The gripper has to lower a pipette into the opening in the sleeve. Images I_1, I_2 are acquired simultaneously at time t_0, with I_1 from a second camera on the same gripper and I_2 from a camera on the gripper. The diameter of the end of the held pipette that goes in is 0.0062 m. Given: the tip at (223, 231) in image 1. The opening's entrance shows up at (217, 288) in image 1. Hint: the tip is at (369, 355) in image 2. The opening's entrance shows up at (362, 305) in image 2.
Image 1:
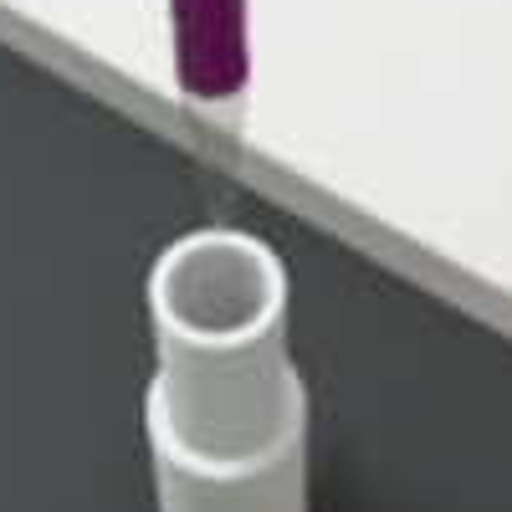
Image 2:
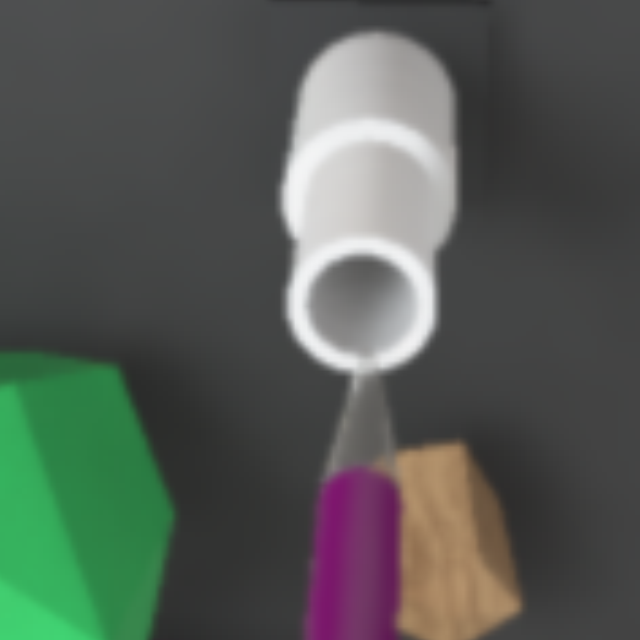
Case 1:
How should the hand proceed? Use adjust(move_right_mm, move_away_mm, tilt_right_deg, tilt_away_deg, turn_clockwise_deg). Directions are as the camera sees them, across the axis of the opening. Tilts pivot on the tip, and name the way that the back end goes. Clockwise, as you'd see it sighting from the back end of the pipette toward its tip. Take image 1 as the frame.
adjust(-1.0, 0.0, 0, 0, 0)
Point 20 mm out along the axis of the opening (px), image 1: (209, 177)
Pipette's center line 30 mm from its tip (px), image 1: (210, 41)
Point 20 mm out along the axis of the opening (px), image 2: (355, 404)
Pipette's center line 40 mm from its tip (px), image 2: (354, 601)
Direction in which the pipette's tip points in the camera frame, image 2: [0.00, -0.57, 0.82]
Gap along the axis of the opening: 11 mm
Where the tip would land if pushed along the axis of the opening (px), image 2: (372, 305)
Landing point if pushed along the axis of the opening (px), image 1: (227, 287)
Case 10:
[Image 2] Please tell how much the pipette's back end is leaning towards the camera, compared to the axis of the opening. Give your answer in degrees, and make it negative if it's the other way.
0
